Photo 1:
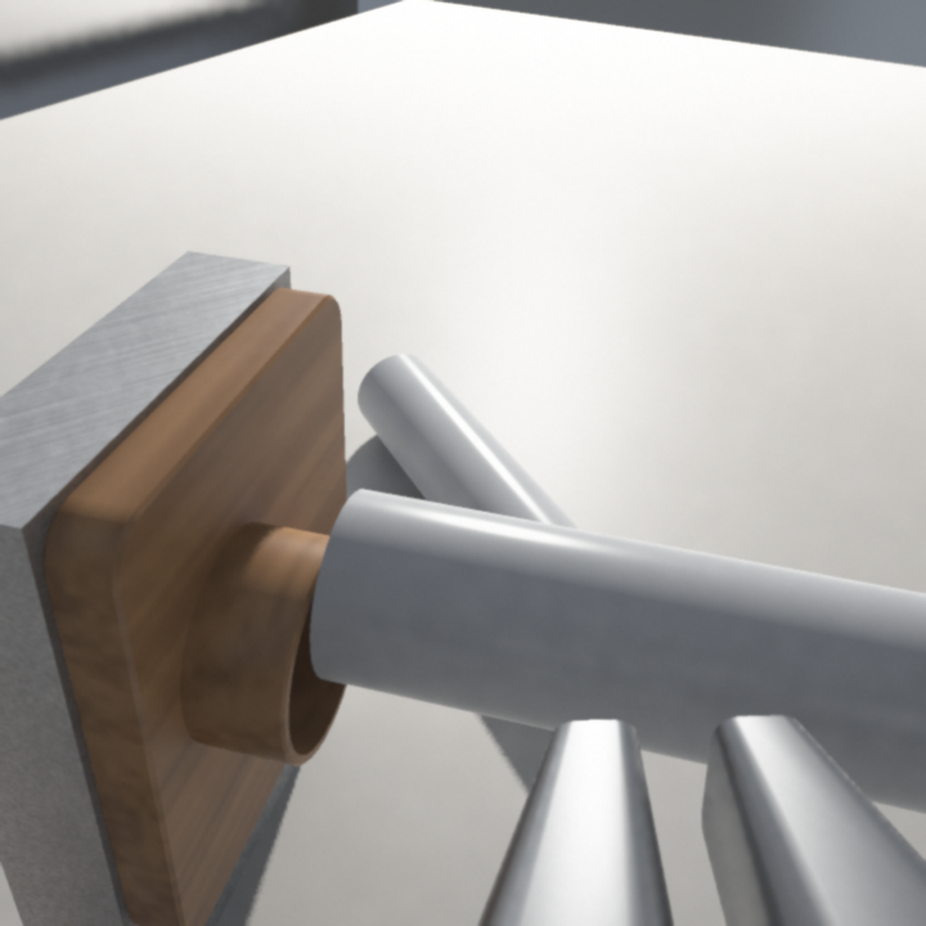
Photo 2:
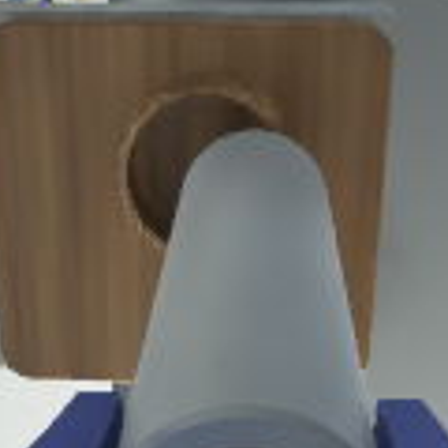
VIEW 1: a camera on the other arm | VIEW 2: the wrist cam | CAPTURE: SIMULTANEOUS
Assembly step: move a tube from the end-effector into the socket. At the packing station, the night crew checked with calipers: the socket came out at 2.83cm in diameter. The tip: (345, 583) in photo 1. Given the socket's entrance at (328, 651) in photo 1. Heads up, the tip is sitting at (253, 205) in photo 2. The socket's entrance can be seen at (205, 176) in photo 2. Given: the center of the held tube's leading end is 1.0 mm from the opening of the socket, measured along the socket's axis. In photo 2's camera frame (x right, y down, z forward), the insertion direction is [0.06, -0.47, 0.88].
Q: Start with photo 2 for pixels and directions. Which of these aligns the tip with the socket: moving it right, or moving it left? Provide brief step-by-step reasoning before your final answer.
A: Tip at (253, 205), socket at (205, 176)
Gap along the axis ≈ 1.0 mm
Pushed straight in, it lands at (253, 203)
Its miss has a component of 48.9 px right
Scale that way ≈ 5.57 px/mm
Offset = 48.9 / 5.57 = 8.8 mm
Final answer: Left

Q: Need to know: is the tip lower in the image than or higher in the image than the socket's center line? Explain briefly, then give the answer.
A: Tip at (253, 205), socket at (205, 176)
Gap along the axis ≈ 1.0 mm
Pushed straight in, it lands at (253, 203)
Its miss has a component of 26.5 px down in the image
Scale that way ≈ 5.6 px/mm
Offset = 26.5 / 5.6 = 4.7 mm
Final answer: Lower
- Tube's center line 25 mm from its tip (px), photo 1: (523, 619)
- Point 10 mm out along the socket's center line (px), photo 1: (397, 666)
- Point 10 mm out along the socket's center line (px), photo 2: (202, 190)
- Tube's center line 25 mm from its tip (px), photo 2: (252, 247)
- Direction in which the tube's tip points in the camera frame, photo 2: [0.06, -0.47, 0.88]
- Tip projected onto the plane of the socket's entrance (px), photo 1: (338, 581)
